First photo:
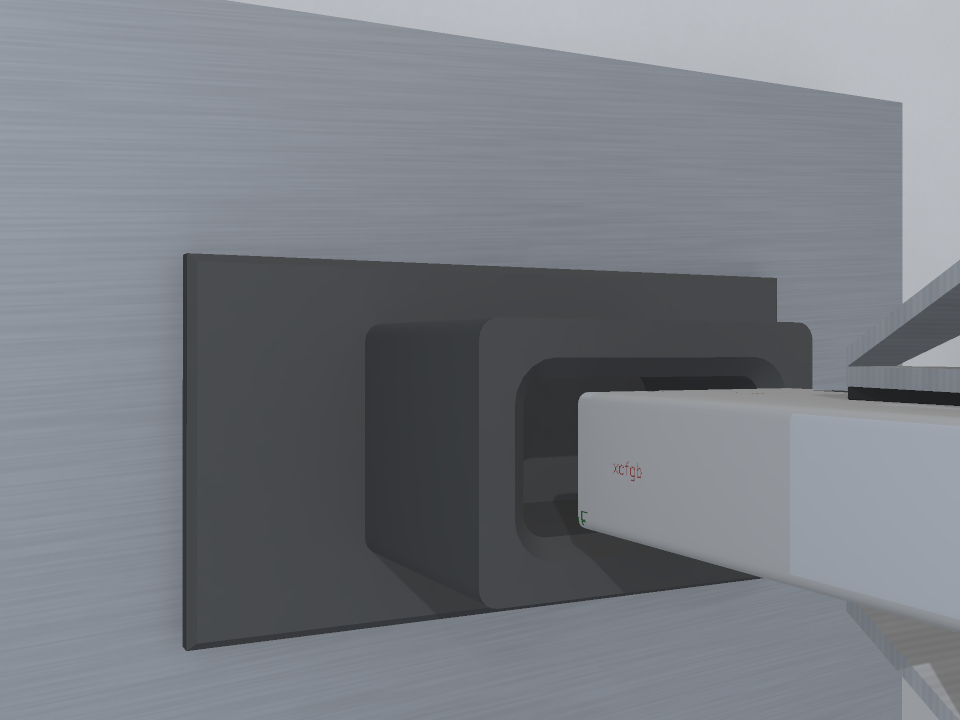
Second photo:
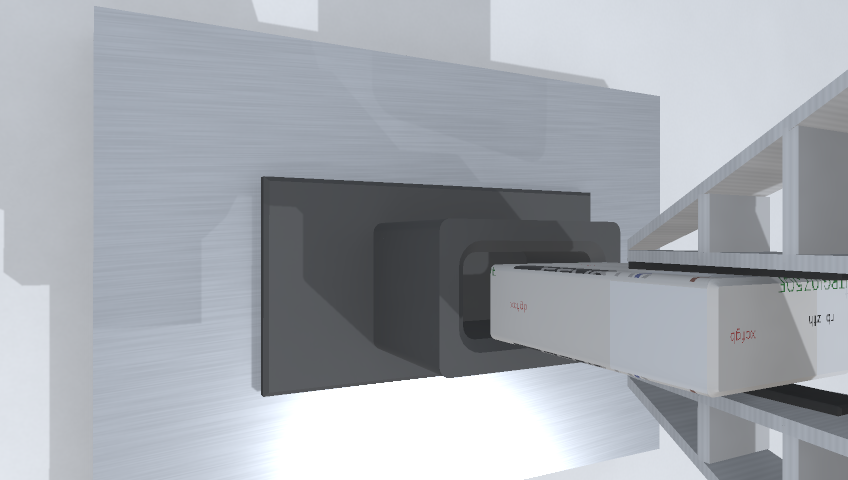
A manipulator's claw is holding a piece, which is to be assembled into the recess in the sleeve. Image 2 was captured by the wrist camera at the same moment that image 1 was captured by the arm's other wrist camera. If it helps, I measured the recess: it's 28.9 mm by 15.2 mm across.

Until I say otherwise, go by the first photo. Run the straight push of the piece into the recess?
Yes. It's lined up and straight, so slide it straight in.
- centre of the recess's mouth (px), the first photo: (660, 454)
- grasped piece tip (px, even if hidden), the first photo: (688, 453)
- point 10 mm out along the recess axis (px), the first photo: (727, 464)
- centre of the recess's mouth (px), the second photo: (537, 293)
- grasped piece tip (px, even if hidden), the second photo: (550, 298)
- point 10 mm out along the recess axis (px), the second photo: (575, 298)
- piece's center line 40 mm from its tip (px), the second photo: (778, 329)
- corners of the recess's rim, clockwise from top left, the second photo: (469, 252), (598, 251), (598, 330), (469, 342)
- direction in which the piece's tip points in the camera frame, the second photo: [-0.45, 0.00, 0.89]
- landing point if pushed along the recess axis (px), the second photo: (536, 296)
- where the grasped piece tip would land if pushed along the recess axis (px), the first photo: (662, 450)
